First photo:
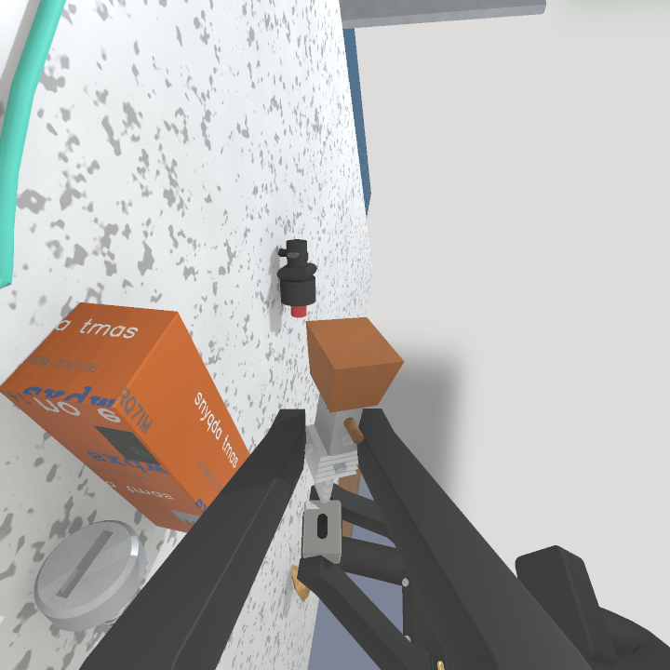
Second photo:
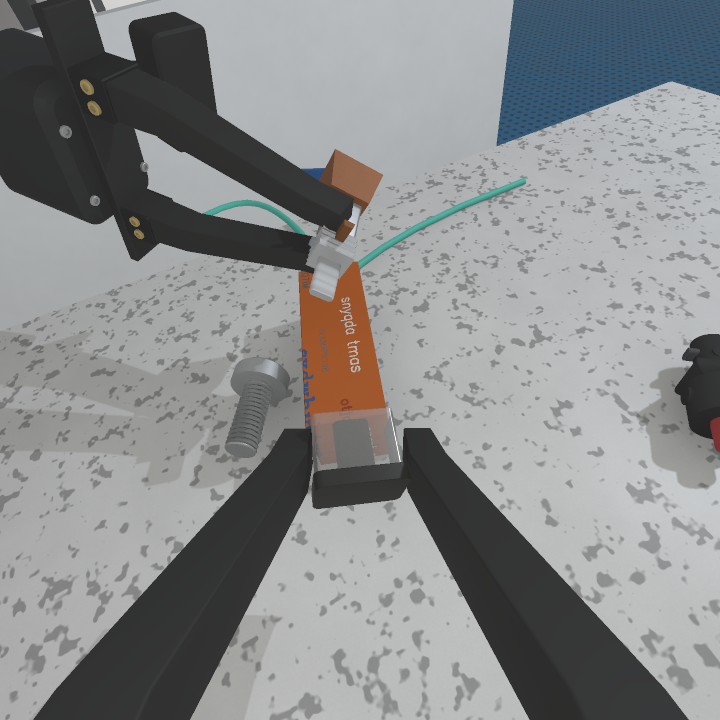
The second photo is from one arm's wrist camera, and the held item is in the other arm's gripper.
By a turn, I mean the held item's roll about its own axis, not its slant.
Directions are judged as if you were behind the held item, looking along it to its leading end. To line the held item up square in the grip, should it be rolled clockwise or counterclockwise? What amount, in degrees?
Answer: clockwise, 21 deg
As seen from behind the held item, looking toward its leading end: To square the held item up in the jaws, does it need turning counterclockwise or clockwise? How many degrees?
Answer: clockwise, 21 deg
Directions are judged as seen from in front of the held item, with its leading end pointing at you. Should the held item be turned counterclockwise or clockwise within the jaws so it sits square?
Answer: counterclockwise
